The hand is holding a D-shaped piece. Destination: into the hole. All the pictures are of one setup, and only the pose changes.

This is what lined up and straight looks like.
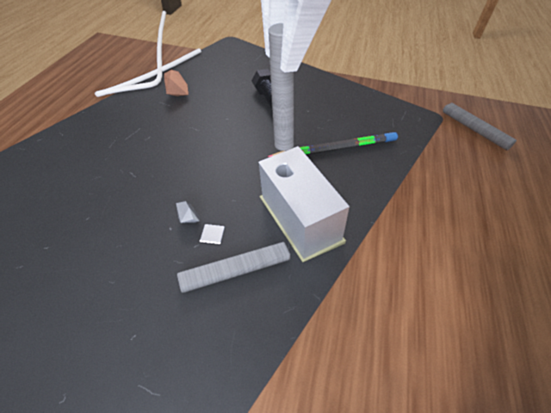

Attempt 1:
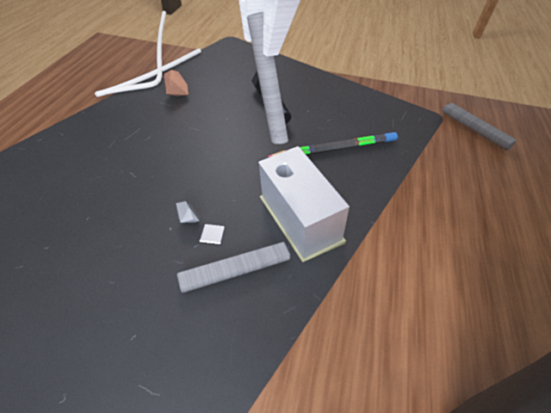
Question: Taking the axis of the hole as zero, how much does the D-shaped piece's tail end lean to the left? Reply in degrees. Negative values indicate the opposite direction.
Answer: 8
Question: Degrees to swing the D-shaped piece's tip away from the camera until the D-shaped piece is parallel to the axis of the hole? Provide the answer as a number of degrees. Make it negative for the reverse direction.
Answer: 16
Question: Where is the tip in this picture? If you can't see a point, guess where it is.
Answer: (281, 140)
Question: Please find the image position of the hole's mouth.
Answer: (285, 170)

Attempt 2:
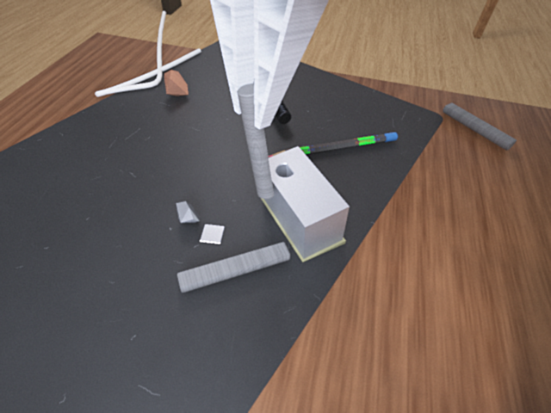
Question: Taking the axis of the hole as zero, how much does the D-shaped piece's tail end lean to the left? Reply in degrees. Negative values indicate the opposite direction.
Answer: 4
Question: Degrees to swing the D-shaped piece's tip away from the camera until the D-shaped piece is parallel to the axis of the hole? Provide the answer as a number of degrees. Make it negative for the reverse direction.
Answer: 6
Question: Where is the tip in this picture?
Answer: (267, 192)
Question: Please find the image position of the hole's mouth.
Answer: (285, 170)

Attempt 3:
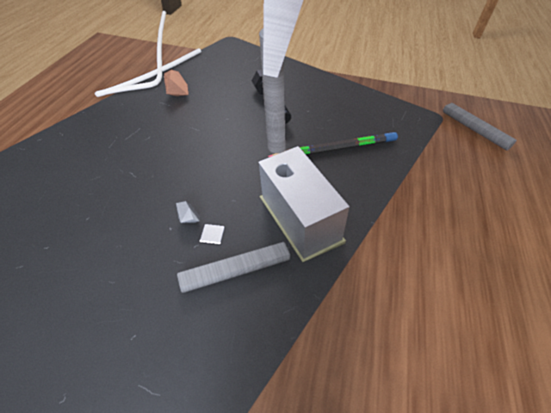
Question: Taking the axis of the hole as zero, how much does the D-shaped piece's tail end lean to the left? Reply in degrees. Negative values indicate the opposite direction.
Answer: 0
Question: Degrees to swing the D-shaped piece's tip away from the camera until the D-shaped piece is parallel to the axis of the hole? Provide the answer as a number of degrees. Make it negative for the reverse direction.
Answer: 0
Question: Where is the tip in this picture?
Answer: (277, 147)
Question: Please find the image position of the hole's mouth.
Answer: (285, 170)

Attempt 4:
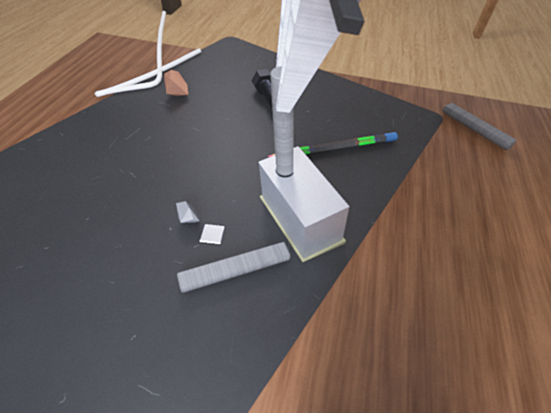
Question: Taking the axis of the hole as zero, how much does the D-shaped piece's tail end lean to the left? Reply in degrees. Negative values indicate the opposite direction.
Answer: 0
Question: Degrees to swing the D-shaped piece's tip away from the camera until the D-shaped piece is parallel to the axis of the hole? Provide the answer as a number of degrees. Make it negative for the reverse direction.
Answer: 0
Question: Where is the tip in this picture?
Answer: (285, 169)
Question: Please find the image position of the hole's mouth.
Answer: (285, 170)

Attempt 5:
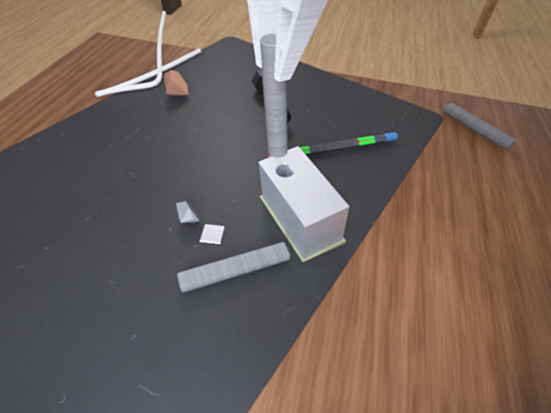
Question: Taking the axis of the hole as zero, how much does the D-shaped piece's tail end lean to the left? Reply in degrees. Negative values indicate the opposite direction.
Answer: 0
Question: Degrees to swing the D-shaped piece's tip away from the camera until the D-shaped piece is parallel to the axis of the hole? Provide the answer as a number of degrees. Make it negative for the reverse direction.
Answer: 0
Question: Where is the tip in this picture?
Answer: (278, 151)
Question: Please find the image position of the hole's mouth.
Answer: (285, 170)

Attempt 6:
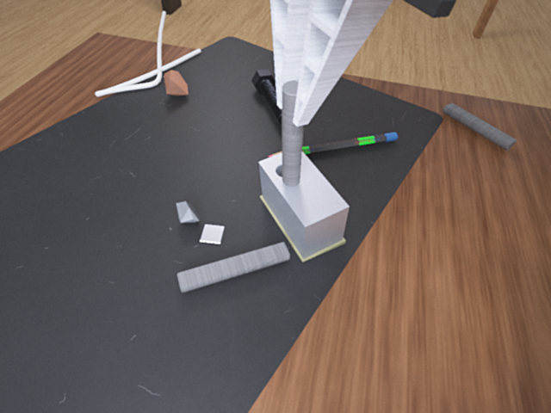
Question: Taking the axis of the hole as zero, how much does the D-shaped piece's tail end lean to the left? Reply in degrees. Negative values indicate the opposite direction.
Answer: -1
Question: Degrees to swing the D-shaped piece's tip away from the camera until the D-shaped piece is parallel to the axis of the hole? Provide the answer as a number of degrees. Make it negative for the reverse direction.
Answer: -3
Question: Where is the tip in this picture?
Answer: (291, 179)
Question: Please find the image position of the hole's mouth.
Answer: (285, 170)

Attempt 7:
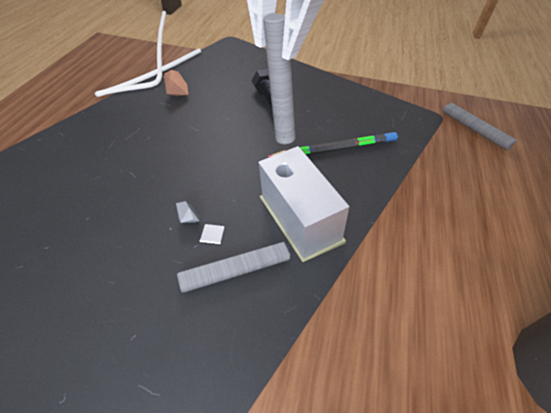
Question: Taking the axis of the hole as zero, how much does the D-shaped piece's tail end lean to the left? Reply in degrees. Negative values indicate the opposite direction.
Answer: 3
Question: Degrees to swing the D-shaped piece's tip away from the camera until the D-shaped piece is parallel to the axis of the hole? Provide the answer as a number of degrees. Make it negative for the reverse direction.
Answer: 6
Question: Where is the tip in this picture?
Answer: (285, 138)
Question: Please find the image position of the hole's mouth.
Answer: (285, 170)
